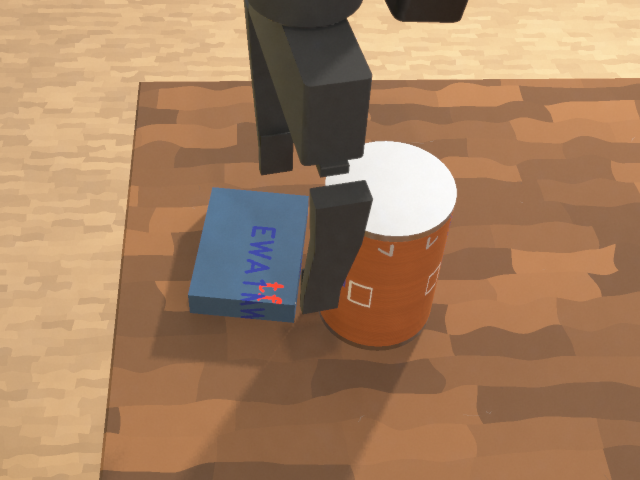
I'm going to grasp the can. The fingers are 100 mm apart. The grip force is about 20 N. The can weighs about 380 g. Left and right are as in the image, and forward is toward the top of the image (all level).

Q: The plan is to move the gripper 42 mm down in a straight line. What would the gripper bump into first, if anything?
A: Nothing
